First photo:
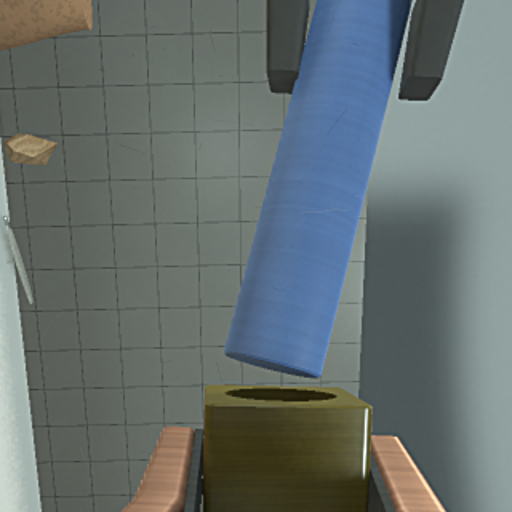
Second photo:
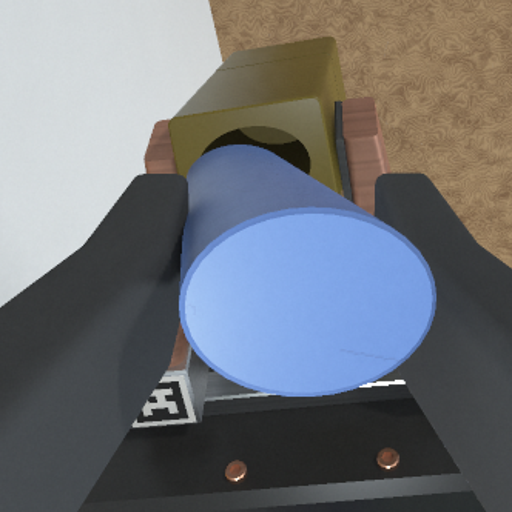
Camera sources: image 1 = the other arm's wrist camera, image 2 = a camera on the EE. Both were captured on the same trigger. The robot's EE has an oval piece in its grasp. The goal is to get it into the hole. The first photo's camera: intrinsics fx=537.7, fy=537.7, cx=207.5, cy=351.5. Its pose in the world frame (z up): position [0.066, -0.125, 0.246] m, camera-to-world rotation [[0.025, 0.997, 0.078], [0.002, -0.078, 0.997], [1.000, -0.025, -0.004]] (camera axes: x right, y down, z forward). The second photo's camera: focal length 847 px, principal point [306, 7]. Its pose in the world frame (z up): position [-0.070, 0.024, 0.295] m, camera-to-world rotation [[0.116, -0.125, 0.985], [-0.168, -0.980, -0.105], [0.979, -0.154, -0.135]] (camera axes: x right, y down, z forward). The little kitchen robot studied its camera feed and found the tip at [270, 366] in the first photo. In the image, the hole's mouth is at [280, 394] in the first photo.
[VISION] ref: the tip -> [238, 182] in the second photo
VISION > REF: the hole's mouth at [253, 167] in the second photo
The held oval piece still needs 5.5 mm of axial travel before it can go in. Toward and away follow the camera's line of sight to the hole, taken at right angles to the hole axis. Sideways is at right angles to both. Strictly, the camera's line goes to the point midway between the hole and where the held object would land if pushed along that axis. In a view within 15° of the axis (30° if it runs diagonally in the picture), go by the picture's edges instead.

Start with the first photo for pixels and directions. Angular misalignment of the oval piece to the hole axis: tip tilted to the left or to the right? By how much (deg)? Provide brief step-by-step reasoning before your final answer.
Tip at [270, 366]
50 mm back along its center line: [331, 128]
If it were straight, that would be at [278, 97]
The difference has a component of 56.1 px to the right
At about 5.24 px/mm, that's 56.1 / 5.24 = 10.7 mm
Its back end leans asin(10.7 / 50) = 12° that way, so its tip points to the left
=> Left, 12°

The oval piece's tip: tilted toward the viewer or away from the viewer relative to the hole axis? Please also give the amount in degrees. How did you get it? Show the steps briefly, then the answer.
If it were straight, the oval piece would be seen about 84° from end-on
It's seen about 97° from end-on
Its back end leans 97 - 84 = 13° away from the viewer, so its tip points toward the viewer
=> Toward, 13°

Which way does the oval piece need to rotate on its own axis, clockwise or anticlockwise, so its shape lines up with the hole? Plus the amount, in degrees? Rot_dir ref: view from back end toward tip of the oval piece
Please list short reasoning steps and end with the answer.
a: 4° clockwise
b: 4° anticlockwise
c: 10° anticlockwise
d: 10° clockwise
Across its tip, its midline runs from [225, 355] to [317, 377]
Matched to the hole, that would run from [225, 353] to [316, 378]
So it's rolled about 10° clockwise
=> c

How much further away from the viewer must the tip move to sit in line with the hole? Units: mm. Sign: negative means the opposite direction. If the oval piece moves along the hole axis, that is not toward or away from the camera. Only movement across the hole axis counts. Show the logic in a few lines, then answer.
The first photo: tip at [270, 366], hole at [280, 394]
The second photo: tip at [238, 182], hole at [253, 167]
Let g be the gap along the axis, d the offset away from the first photo's camera, and s the offset to the right in the first photo
s ≈ -2.0 mm
In the first photo it looks 5.3 mm out along the axis: 0.99 g + 0.15 d = 5.3
In the second photo it looks 3.4 mm out along the axis: 0.33 g - 0.85 d - 0.41 s = 3.4
Solving: g = 5.5 mm, d = -0.9 mm
=> 0.9
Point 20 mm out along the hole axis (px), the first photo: [283, 290]
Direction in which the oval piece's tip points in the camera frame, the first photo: [-0.26, 0.96, -0.11]
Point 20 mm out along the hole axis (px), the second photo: [237, 205]
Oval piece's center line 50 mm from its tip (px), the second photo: [261, 220]
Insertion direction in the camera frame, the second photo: [0.07, -0.12, 0.99]
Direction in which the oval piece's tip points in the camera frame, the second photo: [-0.14, 0.11, 0.98]
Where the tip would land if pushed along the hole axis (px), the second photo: [243, 172]
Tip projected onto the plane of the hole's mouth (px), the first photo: [269, 394]

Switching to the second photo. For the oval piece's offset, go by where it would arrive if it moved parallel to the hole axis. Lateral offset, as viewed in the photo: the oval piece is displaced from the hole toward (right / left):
Left
